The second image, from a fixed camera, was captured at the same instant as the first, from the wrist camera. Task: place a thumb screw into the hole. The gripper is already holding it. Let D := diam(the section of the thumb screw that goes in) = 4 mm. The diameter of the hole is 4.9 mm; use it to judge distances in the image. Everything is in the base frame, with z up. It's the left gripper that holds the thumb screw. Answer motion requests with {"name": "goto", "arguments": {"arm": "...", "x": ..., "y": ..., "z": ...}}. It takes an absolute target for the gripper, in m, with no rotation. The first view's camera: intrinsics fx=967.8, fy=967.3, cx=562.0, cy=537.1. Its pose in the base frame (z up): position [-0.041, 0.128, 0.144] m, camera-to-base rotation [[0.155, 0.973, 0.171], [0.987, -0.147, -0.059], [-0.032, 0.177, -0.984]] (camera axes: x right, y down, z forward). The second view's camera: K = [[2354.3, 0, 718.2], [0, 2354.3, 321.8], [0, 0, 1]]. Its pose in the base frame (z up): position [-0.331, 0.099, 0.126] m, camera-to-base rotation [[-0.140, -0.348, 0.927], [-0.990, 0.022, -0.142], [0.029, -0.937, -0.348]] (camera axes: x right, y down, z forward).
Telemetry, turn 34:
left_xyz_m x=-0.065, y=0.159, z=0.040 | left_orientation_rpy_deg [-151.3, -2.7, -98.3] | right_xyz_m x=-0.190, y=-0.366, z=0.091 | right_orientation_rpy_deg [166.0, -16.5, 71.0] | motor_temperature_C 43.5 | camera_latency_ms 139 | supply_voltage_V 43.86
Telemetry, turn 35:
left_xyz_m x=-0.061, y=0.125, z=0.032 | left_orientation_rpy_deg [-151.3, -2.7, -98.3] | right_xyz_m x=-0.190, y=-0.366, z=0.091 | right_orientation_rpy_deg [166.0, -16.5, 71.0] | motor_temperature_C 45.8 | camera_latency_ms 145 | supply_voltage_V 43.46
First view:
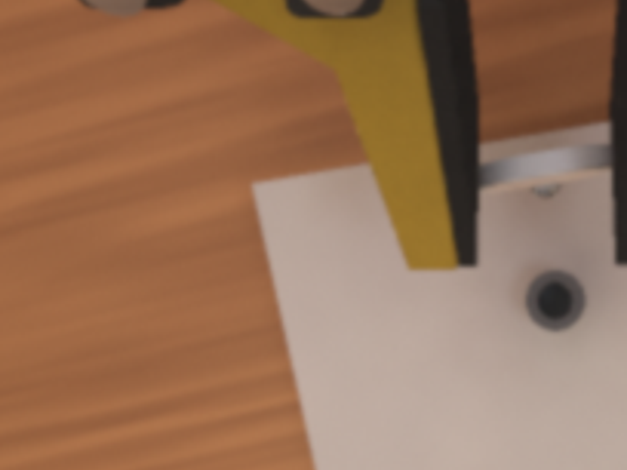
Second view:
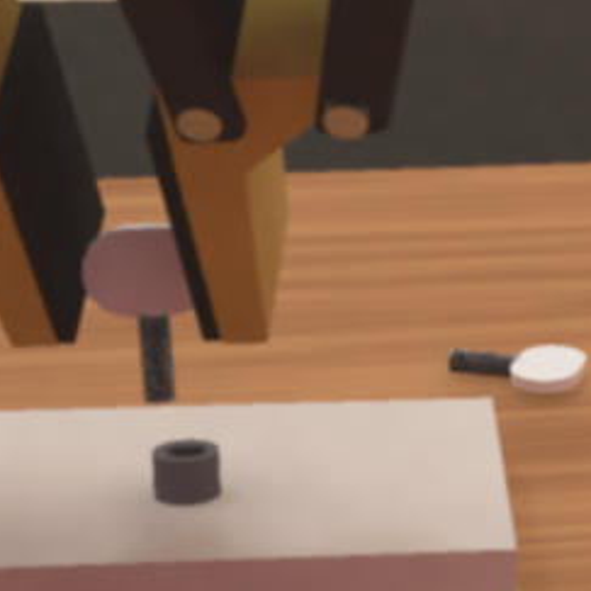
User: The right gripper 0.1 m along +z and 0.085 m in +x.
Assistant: {"name": "goto", "arguments": {"arm": "right", "x": -0.105, "y": -0.366, "z": 0.191}}
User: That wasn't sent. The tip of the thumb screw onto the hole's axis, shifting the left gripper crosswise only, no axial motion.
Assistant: {"name": "goto", "arguments": {"arm": "left", "x": -0.046, "y": 0.124, "z": 0.031}}
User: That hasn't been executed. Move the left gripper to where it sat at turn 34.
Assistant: {"name": "goto", "arguments": {"arm": "left", "x": -0.065, "y": 0.159, "z": 0.040}}
